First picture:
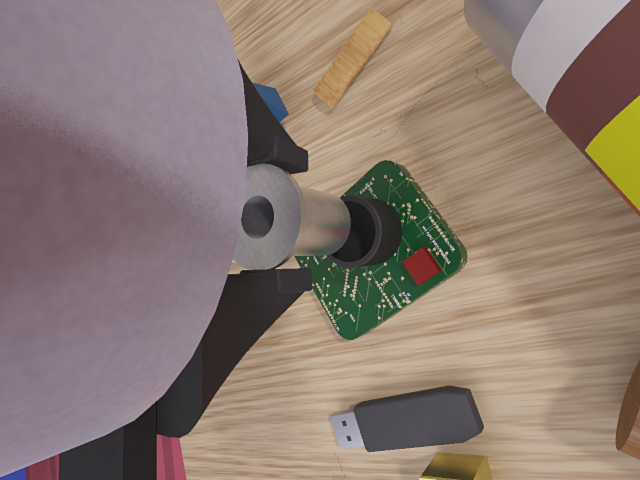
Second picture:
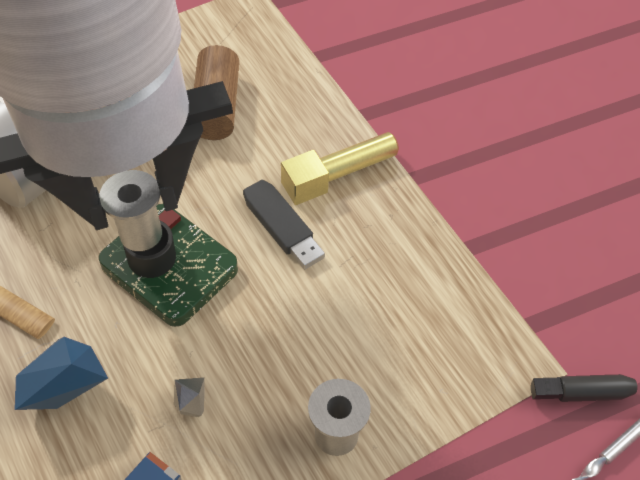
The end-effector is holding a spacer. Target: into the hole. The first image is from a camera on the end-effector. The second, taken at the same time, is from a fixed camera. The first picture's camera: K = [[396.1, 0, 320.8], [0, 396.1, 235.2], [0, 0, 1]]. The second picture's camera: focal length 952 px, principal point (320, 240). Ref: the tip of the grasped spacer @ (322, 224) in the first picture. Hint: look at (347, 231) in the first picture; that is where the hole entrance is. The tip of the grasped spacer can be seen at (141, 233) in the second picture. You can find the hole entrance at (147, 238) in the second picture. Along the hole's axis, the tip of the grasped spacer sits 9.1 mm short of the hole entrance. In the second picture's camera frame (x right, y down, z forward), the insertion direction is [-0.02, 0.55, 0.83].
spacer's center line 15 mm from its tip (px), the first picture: (292, 220)
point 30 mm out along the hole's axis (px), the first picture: (286, 230)
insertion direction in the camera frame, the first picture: [0.56, 0.00, 0.83]
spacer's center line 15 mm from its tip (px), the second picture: (135, 213)
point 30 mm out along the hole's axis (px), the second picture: (138, 199)
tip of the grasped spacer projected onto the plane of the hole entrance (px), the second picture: (143, 245)
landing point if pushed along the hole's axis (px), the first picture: (338, 224)

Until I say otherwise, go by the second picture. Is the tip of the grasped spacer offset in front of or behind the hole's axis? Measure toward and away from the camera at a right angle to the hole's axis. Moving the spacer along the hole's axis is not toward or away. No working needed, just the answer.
in front

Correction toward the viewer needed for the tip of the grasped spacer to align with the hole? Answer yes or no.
no

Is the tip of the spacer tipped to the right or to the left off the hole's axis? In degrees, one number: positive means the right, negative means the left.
1.6
